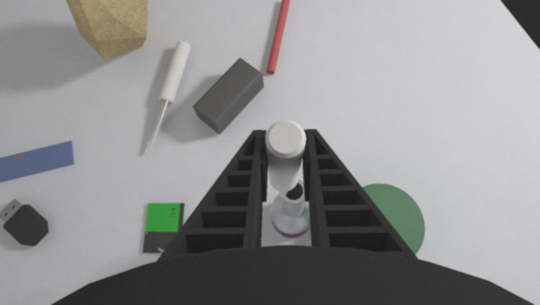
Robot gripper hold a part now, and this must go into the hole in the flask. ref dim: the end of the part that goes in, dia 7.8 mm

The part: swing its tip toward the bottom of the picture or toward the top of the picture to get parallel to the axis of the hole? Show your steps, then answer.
Tip at [282, 196]
50 mm back along its center line: [284, 169]
If it were straight, that would be at [281, 165]
The difference has a component of 4.8 px toward the bottom of the picture
At about 2.81 px/mm, that's 4.8 / 2.81 = 1.7 mm
Its upper end leans asin(1.7 / 50) = 2° that way, so its tip points toward the top of the picture
=> Down

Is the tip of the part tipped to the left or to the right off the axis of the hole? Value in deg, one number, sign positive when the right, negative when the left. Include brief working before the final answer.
Tip at [282, 196]
50 mm back along its center line: [284, 169]
If it were straight, that would be at [281, 165]
The difference has a component of 2.7 px to the right
At about 2.93 px/mm, that's 2.7 / 2.93 = 0.9 mm
Its upper end leans asin(0.9 / 50) = 1° that way, so its tip points to the left
=> -1

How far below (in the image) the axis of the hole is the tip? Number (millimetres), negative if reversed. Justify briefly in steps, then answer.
Tip at [282, 196], hole at [293, 190]
Gap along the axis ≈ 6.3 mm
Pushed straight in, it lands at [282, 198]
Its miss has a component of 8.0 px toward the bottom of the picture
Scale that way ≈ 2.08 px/mm
Offset = 8.0 / 2.08 = 3.8 mm
=> 3.8
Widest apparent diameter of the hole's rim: 19 px
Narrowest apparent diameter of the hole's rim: 18 px
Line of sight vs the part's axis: 10°
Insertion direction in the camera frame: [0.03, 0.32, 0.95]
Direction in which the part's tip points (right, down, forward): [0.01, 0.29, 0.96]
